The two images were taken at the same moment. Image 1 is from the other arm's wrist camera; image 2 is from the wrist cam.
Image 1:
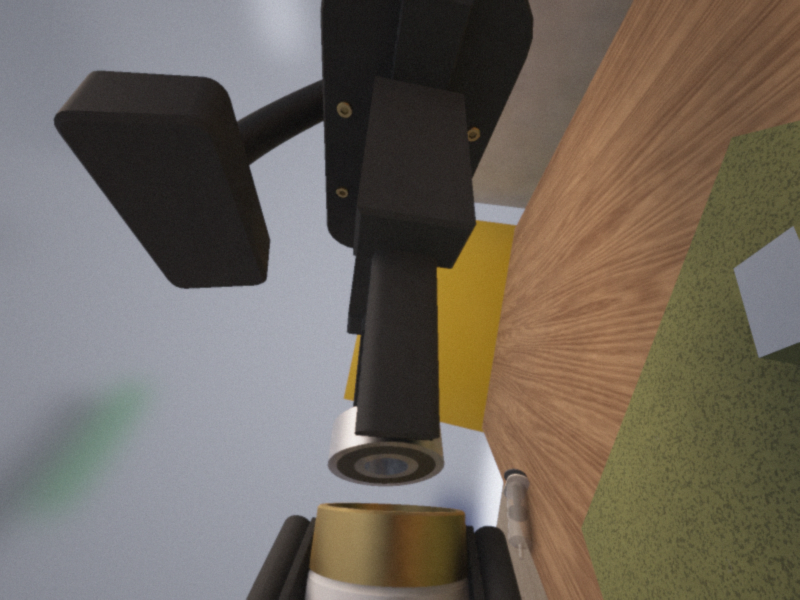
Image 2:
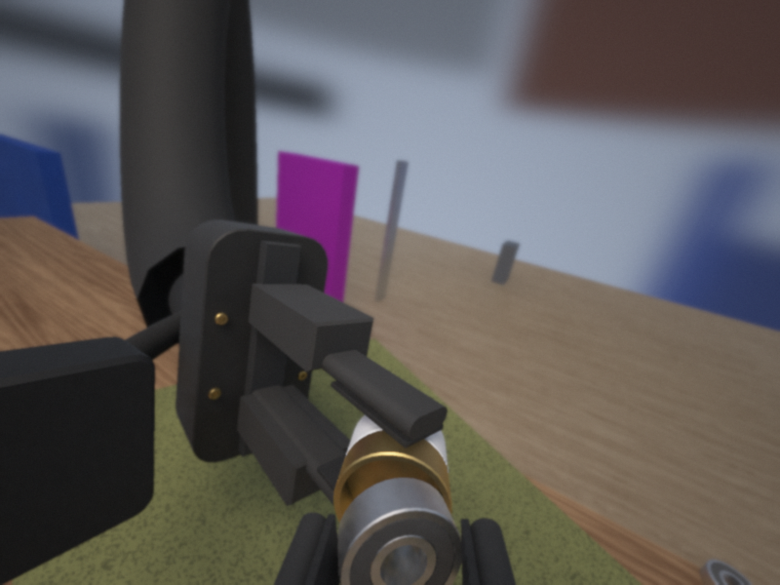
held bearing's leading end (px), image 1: (386, 466)
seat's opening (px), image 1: (391, 507)
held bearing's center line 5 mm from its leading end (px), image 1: (386, 443)
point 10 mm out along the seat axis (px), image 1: (393, 452)
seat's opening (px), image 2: (391, 506)
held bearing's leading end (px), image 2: (394, 529)
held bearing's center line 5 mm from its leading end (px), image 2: (399, 550)
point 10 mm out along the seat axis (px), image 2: (387, 545)
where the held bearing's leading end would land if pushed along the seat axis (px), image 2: (396, 502)
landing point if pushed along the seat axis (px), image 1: (384, 506)

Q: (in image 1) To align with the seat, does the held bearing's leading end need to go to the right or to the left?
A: right

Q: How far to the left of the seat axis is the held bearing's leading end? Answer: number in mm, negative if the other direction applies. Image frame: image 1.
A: +1.5

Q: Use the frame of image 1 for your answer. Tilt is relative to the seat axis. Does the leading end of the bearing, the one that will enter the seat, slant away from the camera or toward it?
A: toward

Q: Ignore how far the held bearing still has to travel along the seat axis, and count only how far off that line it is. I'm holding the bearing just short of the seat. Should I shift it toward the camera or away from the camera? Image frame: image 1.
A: I should shift it toward the camera.

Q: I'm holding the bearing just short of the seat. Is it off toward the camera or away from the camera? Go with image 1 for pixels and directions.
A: It's off away from the camera.
